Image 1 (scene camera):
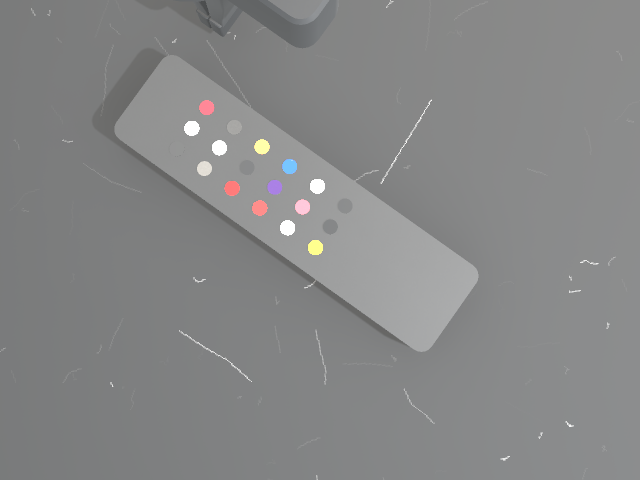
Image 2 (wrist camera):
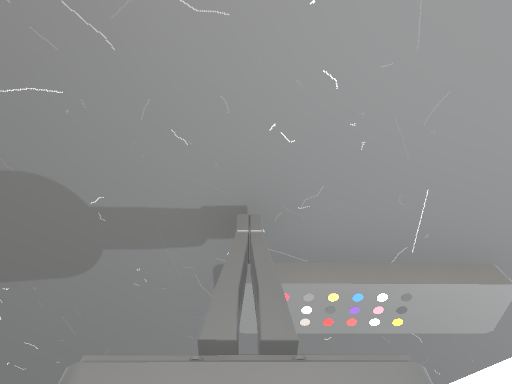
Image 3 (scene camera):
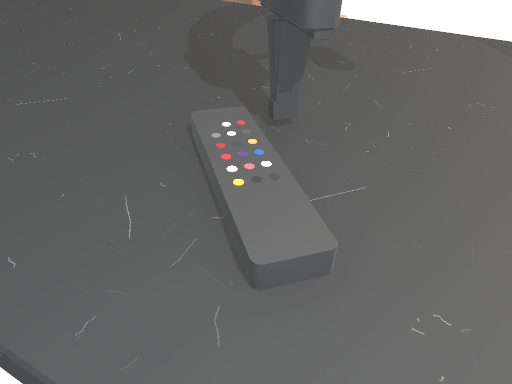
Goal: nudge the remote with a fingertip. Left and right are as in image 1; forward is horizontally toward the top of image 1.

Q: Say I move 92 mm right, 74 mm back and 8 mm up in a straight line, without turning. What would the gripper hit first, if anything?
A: Nothing
